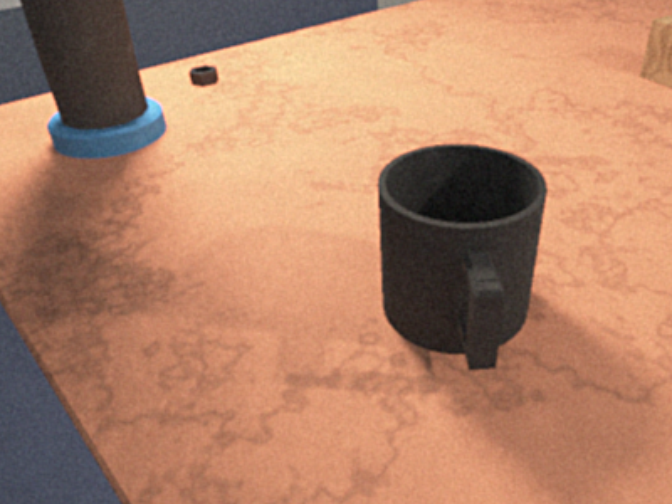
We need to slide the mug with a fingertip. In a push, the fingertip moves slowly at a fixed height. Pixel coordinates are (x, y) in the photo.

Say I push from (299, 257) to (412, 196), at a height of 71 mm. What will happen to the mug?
It slides, and turns clockwise by about 10° (seen from above).
